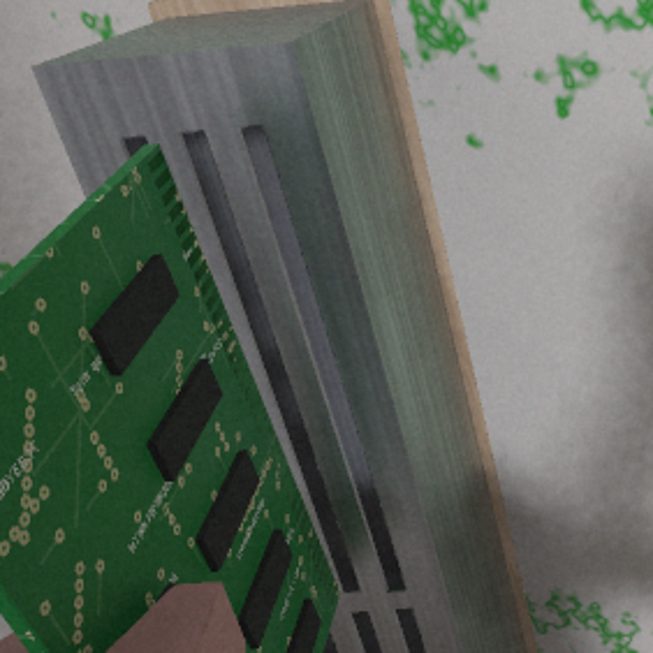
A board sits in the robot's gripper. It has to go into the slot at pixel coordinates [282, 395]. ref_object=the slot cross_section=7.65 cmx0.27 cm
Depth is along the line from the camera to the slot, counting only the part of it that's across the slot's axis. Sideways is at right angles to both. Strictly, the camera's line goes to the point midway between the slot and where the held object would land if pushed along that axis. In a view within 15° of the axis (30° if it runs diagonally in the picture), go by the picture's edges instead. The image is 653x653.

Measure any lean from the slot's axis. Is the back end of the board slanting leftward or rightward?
It slants rightward.
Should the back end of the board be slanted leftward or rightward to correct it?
It should be slanted leftward.
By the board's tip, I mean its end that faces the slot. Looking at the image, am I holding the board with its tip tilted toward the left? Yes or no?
Yes
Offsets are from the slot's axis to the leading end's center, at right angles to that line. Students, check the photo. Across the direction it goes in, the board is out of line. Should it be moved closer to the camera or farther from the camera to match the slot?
Farther
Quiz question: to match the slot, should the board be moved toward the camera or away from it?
Away from it
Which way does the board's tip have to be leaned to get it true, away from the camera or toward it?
Away
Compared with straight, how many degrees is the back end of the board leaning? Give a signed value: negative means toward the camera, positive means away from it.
+2°
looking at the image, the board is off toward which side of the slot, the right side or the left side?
the left side
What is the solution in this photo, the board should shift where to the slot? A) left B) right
B
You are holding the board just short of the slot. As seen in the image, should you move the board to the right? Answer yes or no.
Yes
